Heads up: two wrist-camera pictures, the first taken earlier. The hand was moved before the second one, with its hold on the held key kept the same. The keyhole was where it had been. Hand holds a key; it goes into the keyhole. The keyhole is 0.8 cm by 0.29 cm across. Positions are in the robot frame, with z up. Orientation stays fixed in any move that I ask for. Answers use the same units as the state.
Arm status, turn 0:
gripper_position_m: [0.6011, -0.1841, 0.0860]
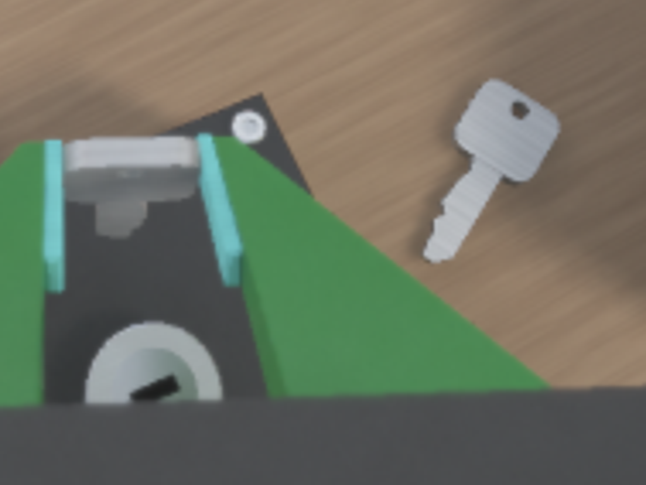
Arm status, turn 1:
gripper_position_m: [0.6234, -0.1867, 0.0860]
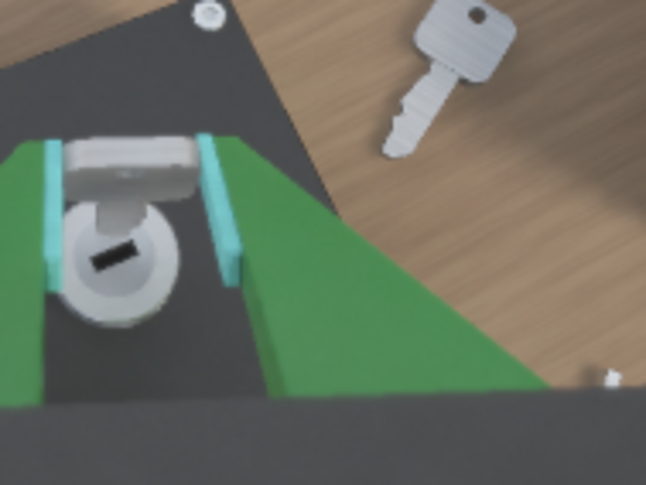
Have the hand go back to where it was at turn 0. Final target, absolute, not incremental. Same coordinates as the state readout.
[0.6011, -0.1841, 0.0860]

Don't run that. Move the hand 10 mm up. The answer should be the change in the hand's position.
[0.0000, 0.0000, 0.0100]
